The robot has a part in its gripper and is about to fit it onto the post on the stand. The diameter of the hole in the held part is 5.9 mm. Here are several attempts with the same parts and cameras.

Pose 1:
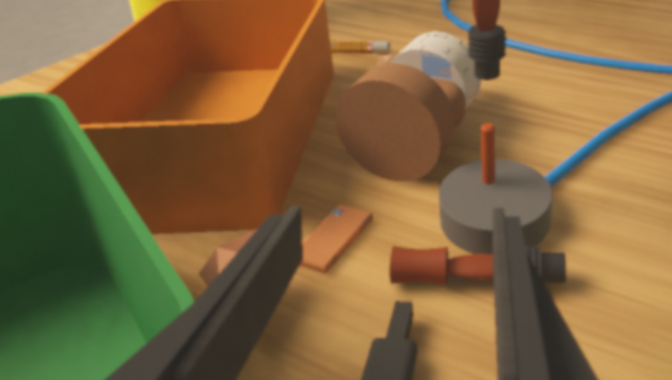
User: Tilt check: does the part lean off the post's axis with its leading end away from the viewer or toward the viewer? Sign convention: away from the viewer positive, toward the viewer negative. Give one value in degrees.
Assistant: 0
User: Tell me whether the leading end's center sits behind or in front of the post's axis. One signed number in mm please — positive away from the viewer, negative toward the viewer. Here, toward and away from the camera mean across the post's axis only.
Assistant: 0.0
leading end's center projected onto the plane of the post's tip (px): (487, 125)

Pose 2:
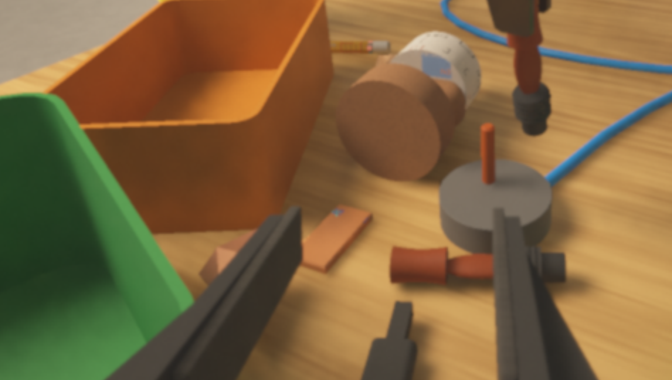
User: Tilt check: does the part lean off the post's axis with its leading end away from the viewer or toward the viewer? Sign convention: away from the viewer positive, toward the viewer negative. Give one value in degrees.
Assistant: 12
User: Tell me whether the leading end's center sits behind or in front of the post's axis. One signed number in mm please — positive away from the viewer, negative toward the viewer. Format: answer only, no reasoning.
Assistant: -3.5
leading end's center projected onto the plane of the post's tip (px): (534, 130)

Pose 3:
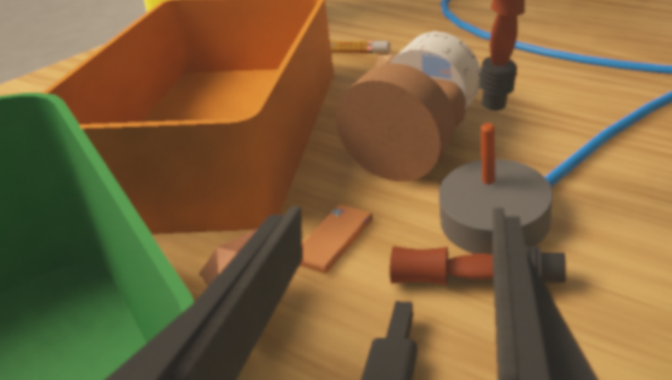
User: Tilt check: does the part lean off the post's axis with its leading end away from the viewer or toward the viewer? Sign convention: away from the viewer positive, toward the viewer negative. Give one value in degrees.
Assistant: 4
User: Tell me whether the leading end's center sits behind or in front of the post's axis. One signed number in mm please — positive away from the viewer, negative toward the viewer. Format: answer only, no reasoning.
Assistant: 4.9
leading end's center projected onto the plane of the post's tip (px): (493, 119)
